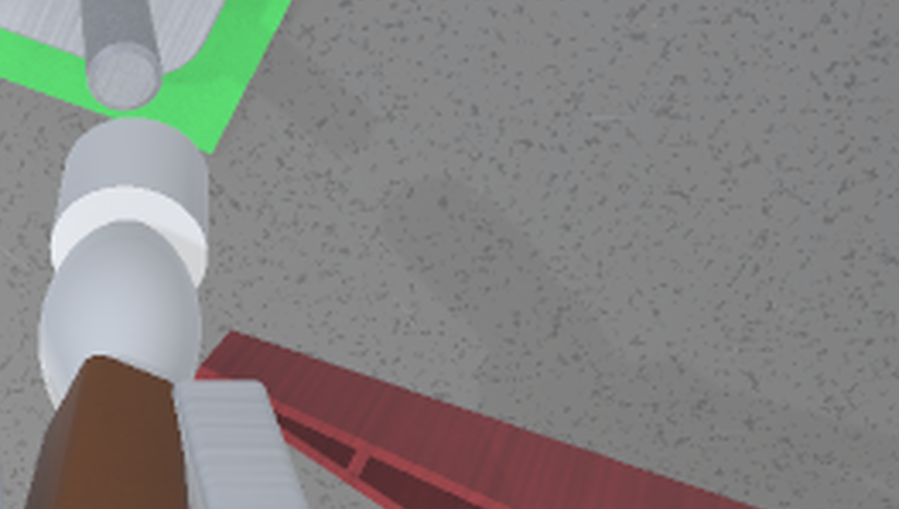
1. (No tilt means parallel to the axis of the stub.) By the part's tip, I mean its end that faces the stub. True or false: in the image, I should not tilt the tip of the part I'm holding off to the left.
False
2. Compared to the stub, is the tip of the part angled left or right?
Right.
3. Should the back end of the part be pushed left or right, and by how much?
Right, 7°
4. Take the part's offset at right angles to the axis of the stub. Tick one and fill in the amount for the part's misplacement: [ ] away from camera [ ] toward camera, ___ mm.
Away from camera, 3.0 mm
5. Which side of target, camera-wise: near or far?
Far.
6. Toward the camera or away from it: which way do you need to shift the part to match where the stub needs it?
Toward
